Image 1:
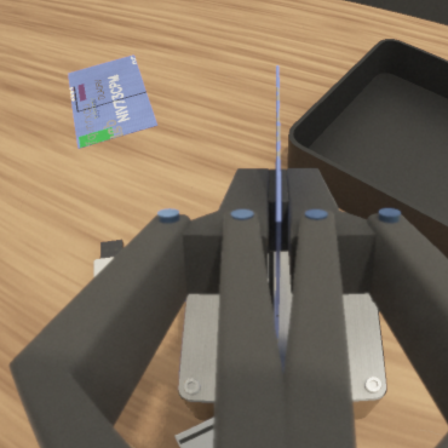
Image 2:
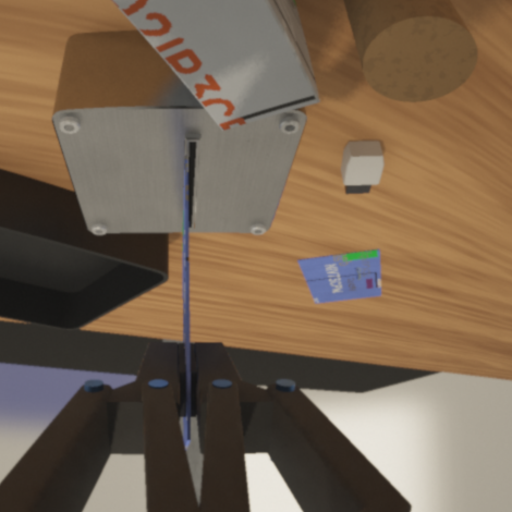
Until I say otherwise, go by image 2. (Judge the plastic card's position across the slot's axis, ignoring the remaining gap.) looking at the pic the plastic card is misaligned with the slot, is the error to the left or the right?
to the left
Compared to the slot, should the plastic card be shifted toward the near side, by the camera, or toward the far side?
Toward the near side, 3.9 mm.
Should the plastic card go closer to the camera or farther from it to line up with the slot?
Closer
